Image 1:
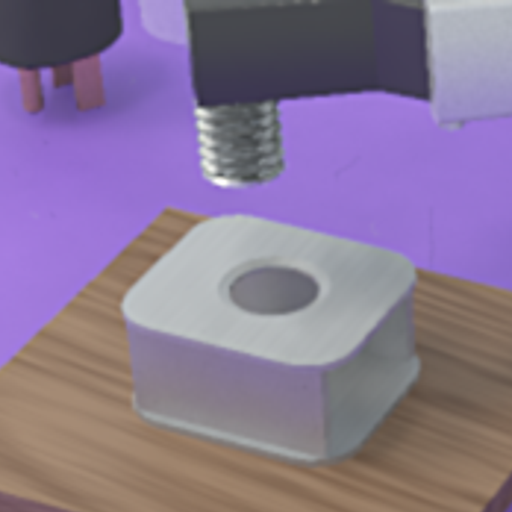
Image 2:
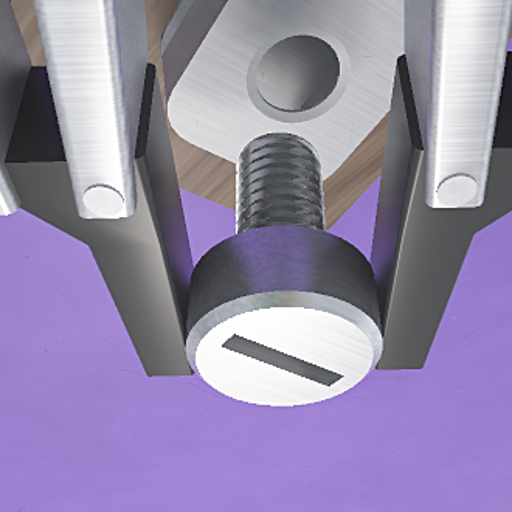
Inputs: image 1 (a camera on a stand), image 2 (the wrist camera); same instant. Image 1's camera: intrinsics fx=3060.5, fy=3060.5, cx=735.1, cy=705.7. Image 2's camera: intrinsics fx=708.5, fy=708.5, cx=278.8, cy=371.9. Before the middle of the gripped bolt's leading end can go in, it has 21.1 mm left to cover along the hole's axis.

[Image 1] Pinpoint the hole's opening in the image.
(274, 286)
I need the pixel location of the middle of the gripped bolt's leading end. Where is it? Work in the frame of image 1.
(244, 172)
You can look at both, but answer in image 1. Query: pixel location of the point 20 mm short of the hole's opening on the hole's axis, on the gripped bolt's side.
(266, 195)
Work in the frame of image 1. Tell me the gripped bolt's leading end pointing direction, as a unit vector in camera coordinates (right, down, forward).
[0.01, 0.83, 0.55]
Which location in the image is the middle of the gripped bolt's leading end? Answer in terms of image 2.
(278, 164)
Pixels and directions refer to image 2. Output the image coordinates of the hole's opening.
(298, 78)
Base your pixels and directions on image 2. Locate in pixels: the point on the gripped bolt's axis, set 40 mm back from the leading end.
(283, 338)
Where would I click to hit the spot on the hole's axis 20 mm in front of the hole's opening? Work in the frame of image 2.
(316, 142)
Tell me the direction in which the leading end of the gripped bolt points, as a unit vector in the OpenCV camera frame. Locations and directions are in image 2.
[-0.02, -0.84, 0.54]
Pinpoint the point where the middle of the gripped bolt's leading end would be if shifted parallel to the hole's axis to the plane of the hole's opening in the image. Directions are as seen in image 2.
(263, 95)
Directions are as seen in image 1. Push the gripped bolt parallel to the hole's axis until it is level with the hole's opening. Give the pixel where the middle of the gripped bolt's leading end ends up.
(252, 268)
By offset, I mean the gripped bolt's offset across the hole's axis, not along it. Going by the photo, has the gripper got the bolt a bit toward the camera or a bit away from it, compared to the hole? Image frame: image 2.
A bit away from the camera, 2 mm.
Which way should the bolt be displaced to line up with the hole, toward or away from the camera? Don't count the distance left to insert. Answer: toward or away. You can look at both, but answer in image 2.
toward
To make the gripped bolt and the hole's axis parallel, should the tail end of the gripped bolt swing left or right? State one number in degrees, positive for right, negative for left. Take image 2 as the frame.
8
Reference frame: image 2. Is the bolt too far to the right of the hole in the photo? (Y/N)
N
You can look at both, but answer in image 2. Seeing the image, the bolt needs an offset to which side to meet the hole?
The right
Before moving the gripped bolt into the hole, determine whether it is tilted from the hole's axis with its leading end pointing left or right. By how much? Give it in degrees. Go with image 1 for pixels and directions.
right, 1°
